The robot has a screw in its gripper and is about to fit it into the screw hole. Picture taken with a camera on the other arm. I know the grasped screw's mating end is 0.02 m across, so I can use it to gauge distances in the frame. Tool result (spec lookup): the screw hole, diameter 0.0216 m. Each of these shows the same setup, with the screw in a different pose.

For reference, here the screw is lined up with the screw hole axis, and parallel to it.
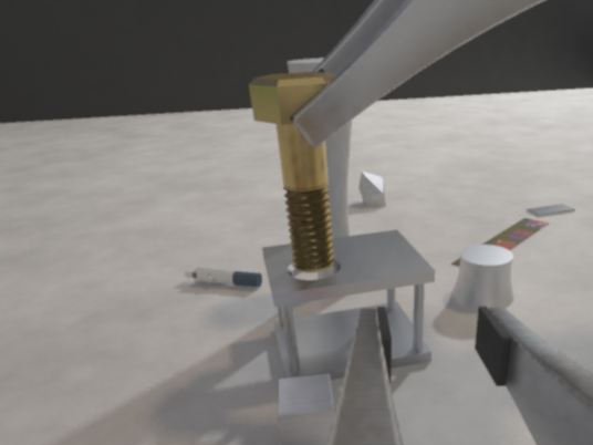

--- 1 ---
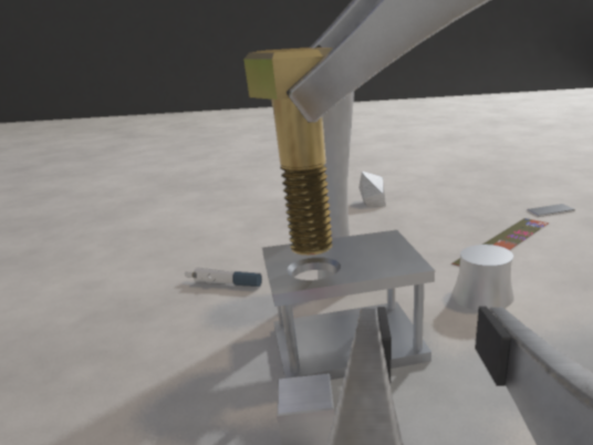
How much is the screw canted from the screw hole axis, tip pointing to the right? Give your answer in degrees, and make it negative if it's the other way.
0
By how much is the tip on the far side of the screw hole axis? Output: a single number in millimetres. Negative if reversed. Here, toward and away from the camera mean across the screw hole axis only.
-0.2
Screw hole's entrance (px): [314, 268]
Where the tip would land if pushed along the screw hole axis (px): [313, 268]
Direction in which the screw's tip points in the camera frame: [0.05, 0.85, 0.53]
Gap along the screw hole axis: 10.4 mm

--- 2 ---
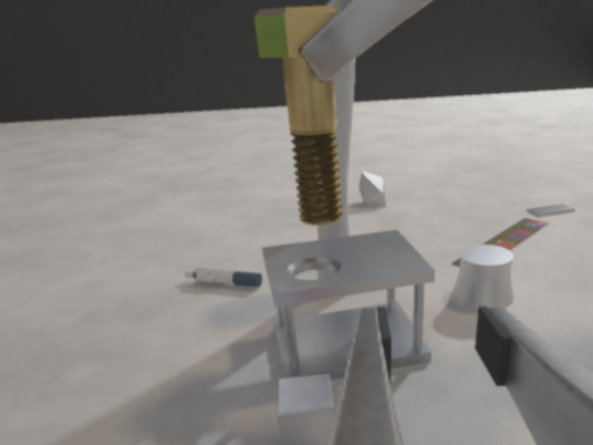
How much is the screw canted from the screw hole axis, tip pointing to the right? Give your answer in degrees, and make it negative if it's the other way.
0
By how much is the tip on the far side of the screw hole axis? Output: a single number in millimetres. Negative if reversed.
0.5
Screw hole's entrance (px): [314, 268]
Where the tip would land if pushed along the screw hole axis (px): [325, 266]
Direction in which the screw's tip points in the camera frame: [0.04, 0.85, 0.53]
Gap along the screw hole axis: 23.5 mm

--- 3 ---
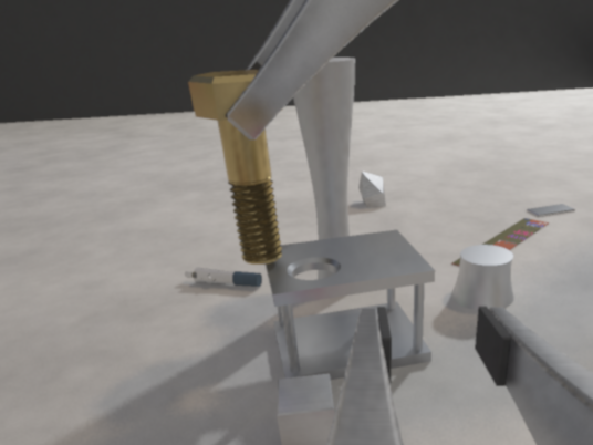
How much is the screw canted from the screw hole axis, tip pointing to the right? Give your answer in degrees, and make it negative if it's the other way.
0
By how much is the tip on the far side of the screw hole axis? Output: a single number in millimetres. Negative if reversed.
12.8
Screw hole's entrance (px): [314, 268]
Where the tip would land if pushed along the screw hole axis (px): [263, 262]
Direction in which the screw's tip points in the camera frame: [0.04, 0.85, 0.53]
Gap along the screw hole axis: 3.0 mm

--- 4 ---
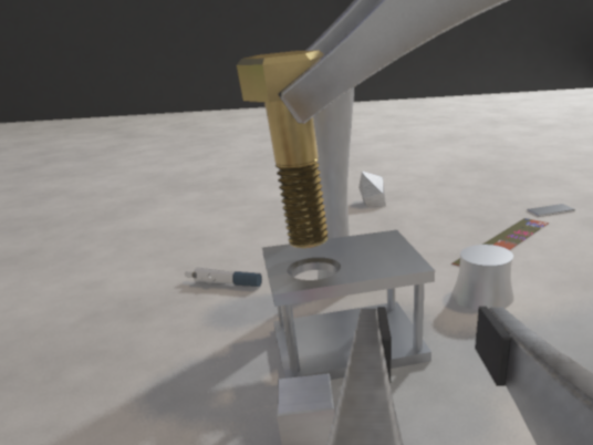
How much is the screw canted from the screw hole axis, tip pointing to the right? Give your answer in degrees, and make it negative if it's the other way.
3
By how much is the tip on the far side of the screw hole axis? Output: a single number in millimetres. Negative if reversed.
13.1
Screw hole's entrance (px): [314, 268]
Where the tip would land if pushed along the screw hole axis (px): [310, 257]
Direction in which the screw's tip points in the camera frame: [0.08, 0.84, 0.54]
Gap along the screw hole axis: 8.7 mm

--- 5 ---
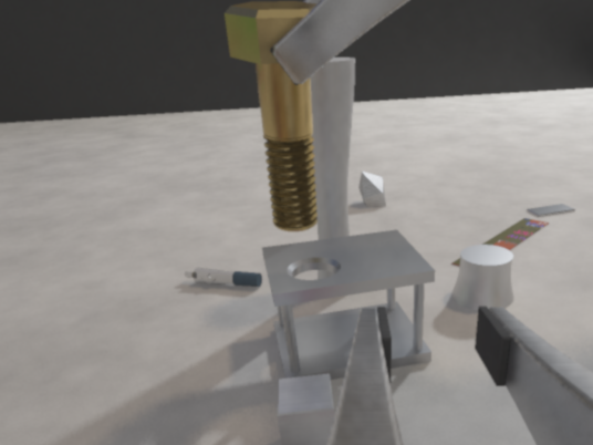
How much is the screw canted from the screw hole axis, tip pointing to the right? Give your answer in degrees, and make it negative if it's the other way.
-2
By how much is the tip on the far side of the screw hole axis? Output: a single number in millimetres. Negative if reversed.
-5.4
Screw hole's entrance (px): [314, 268]
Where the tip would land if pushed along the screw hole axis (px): [301, 274]
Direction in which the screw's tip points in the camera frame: [-0.01, 0.78, 0.62]
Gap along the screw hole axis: 24.7 mm
